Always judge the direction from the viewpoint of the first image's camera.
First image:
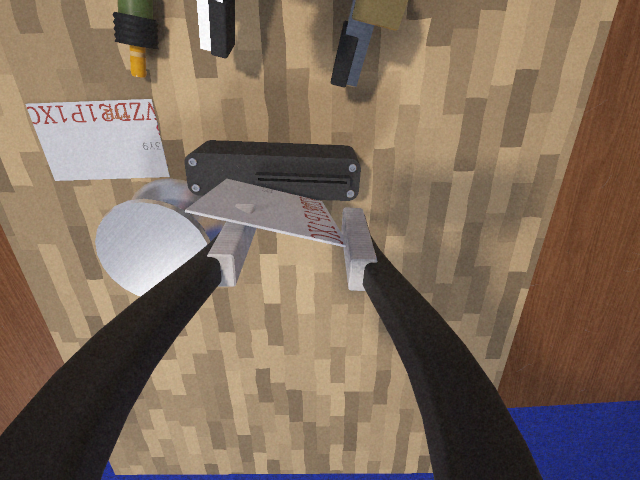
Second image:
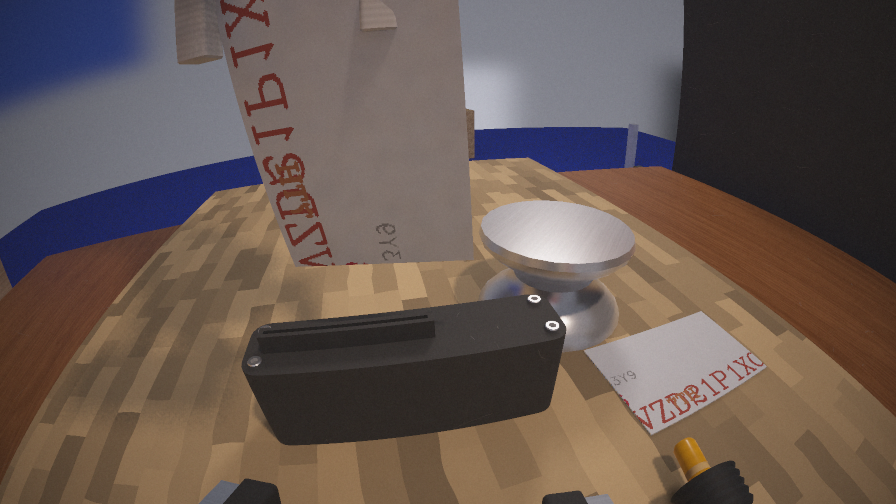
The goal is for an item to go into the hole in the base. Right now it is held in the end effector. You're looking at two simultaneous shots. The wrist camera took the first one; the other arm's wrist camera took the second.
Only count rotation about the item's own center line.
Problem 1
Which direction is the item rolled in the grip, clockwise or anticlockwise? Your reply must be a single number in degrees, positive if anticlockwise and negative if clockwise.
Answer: -12
